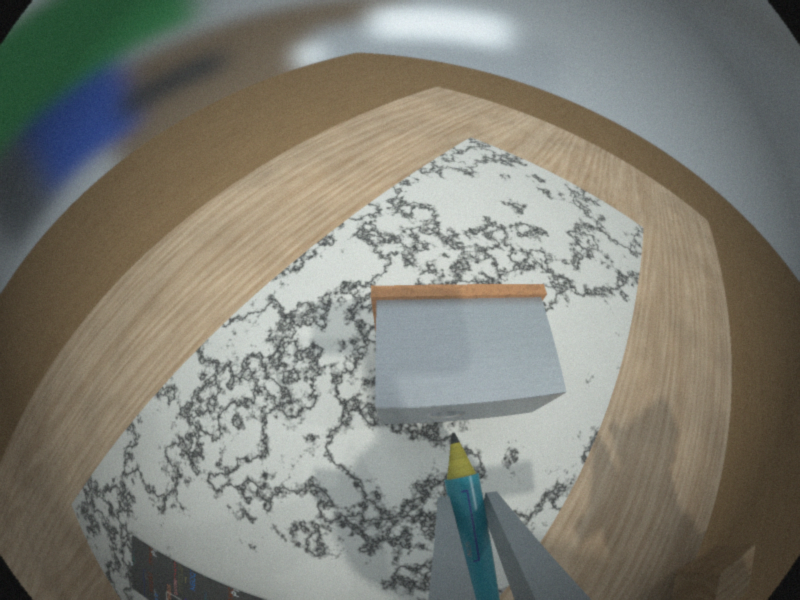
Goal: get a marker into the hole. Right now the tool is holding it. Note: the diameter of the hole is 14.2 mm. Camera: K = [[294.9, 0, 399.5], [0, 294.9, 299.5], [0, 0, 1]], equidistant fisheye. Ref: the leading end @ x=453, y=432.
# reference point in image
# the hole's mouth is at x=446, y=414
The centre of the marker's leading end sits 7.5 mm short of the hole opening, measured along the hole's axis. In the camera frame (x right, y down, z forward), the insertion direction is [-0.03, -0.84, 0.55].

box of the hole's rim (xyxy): [428, 411, 464, 418]
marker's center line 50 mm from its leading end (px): x=474, y=550
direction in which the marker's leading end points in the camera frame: [-0.14, -0.83, 0.54]
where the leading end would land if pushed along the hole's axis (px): x=451, y=414

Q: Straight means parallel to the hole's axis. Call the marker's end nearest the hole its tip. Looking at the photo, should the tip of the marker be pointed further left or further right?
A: It should be pointed further right.

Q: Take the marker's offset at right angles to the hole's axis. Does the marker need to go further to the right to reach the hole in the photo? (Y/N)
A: N

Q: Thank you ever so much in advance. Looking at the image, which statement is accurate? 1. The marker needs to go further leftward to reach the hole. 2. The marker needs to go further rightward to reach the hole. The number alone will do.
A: 1

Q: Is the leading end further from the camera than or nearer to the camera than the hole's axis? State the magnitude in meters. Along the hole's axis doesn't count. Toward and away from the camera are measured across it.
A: Hard to tell from this view: probably between 0.002 m nearer and 0.009 m further. I'd look again from closer, or from another side.
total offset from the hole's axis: 0.002 m
